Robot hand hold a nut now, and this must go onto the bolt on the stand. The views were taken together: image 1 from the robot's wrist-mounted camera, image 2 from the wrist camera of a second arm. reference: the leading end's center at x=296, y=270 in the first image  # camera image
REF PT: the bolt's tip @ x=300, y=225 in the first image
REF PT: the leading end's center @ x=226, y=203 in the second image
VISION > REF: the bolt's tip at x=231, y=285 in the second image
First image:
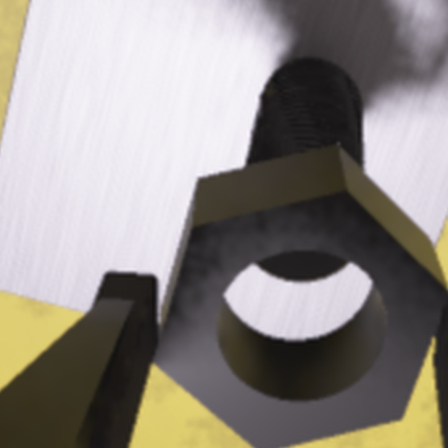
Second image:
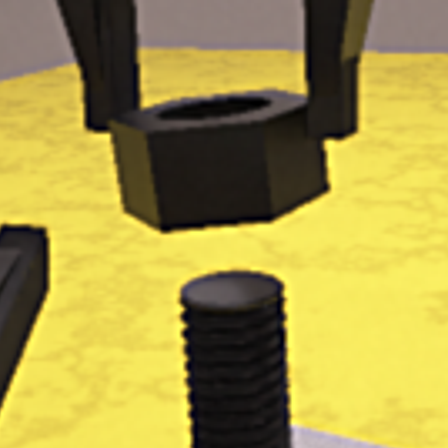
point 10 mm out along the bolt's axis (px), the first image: x=298, y=248
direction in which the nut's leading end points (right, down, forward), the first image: [-0.12, -0.40, 0.91]
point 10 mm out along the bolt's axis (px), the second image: x=229, y=241
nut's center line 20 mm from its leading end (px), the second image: x=214, y=110
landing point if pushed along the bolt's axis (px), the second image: x=231, y=285
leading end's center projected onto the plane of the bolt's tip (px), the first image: x=300, y=225
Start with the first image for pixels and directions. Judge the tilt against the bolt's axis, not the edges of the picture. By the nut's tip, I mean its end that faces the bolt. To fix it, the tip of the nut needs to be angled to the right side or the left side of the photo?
It needs to be angled to the right side.
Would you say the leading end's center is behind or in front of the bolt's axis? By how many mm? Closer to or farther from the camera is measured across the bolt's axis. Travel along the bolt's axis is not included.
0.0 mm
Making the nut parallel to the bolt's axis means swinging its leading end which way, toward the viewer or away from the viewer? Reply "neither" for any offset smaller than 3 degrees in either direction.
neither
